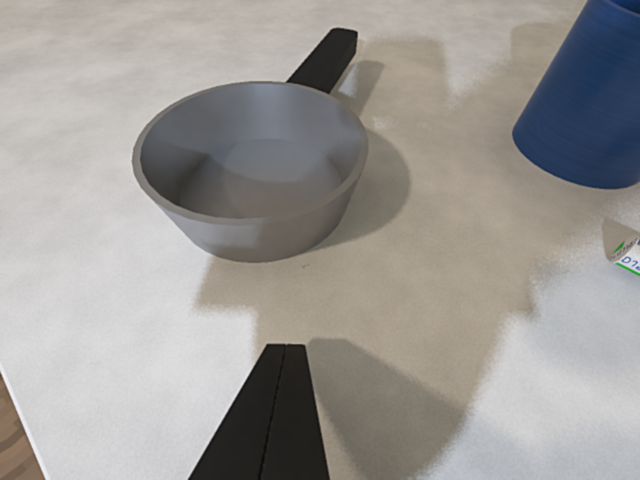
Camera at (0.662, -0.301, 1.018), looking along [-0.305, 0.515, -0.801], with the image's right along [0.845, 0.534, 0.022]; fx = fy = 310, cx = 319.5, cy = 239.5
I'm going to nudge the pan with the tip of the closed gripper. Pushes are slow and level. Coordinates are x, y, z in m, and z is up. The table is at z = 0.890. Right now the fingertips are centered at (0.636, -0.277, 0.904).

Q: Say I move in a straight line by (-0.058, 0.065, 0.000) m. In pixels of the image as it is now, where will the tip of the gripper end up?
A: (270, 185)

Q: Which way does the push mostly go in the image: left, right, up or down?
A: up

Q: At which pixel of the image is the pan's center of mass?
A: (268, 162)

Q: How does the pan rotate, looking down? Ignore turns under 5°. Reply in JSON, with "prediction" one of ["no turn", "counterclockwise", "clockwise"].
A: {"prediction": "no turn"}
